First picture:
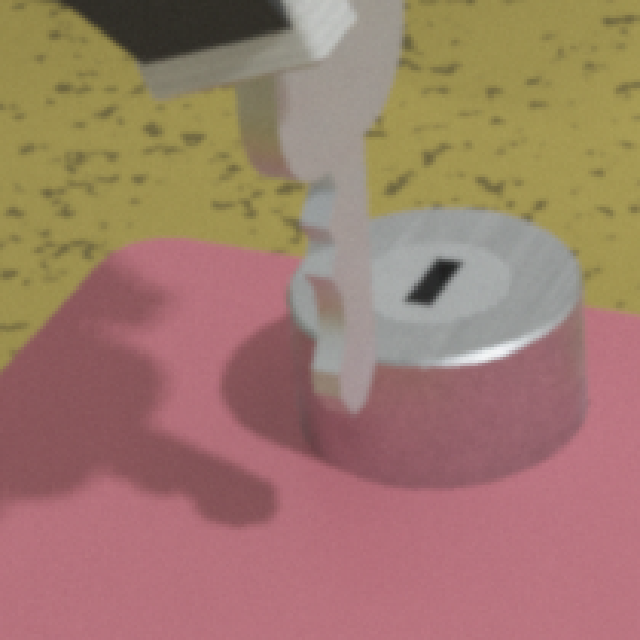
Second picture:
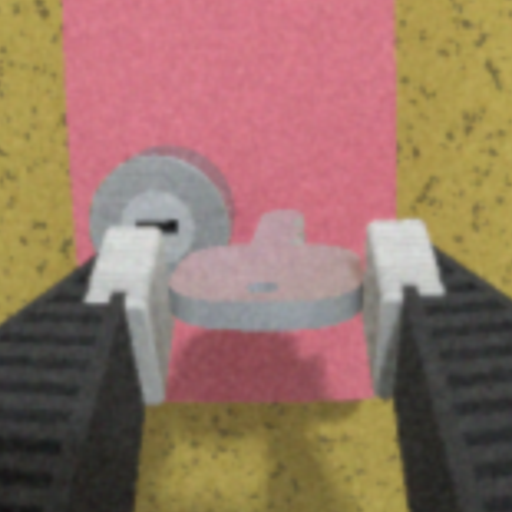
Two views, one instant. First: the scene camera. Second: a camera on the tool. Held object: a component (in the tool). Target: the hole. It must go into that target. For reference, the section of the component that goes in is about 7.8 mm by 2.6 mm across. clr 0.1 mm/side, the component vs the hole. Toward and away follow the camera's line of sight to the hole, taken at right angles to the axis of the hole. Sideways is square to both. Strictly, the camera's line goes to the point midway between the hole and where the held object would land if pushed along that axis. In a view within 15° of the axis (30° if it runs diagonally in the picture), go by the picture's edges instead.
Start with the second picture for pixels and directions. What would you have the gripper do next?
Tilt the component's rear end 3 deg right, pivoting on its tip. Move the component 21 mm left and 12 mm away from the camera. Then guide it straight in.
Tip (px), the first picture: (346, 406)
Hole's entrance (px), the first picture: (434, 282)
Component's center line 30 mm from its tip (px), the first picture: (324, 86)
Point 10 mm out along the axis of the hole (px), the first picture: (426, 185)
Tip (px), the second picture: (286, 216)
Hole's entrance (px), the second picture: (157, 227)
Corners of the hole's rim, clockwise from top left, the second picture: (135, 220), (178, 220), (179, 234), (136, 235)
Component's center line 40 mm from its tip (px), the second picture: (266, 290)
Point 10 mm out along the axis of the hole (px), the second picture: (146, 242)
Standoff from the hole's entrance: 2 mm
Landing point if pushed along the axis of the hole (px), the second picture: (286, 213)
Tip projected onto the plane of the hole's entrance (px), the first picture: (348, 426)

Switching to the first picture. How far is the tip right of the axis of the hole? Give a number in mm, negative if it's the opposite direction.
-9

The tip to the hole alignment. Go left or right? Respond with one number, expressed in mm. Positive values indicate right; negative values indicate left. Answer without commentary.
9

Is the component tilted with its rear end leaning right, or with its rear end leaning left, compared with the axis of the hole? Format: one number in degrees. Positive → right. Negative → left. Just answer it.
1
